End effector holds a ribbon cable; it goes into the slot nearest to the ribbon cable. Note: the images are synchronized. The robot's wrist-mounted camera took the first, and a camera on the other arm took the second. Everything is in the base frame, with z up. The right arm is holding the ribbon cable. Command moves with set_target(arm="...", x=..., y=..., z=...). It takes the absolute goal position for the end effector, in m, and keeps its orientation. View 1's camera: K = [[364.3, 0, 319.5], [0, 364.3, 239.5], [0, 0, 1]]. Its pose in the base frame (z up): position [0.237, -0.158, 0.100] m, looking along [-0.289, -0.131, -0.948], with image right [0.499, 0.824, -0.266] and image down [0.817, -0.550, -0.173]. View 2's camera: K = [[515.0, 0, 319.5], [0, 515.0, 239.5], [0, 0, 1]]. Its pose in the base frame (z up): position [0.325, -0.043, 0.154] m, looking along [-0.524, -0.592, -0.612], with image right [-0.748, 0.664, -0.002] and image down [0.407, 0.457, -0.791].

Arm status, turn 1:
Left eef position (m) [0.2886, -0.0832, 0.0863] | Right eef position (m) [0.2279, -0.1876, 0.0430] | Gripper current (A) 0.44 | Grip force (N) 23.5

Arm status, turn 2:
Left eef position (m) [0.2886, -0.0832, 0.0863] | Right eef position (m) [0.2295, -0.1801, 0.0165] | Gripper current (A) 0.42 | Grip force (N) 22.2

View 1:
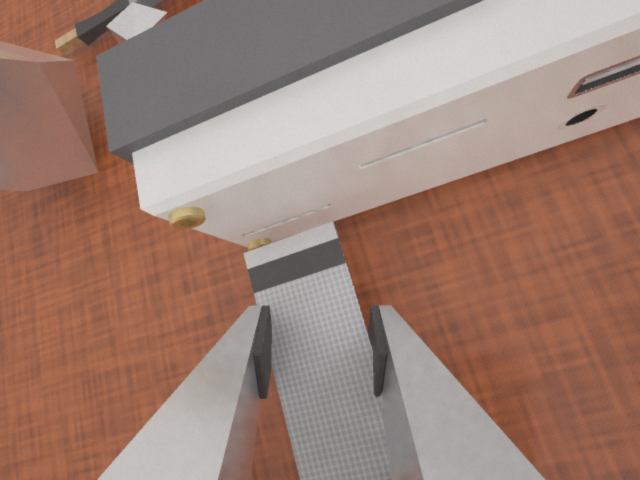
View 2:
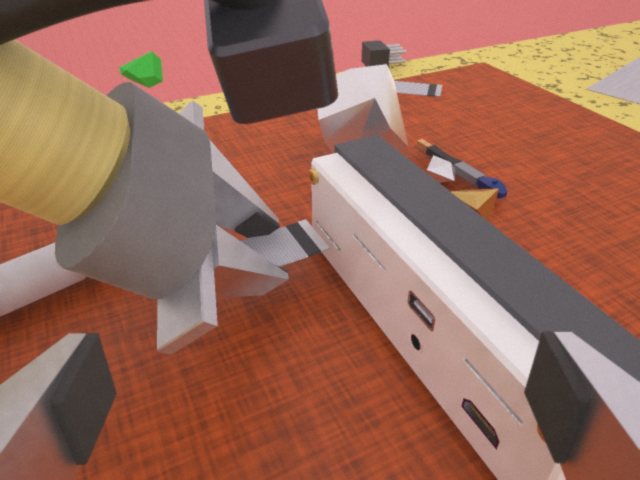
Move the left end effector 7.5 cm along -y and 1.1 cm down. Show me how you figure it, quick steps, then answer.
Now at [0.2886, -0.0832, 0.0863]
Move by [0.0000, -0.0750, -0.0110]
x: 0.2886 + 0.0000 = 0.2886
y: -0.0832 - 0.0750 = -0.1582
z: 0.0863 - 0.0110 = 0.0753
So: set_target(arm="left", x=0.2886, y=-0.1582, z=0.0753)
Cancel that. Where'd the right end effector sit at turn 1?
[0.2279, -0.1876, 0.0430]
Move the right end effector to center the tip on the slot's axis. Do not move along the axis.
set_target(arm="right", x=0.2295, y=-0.1802, z=0.0140)
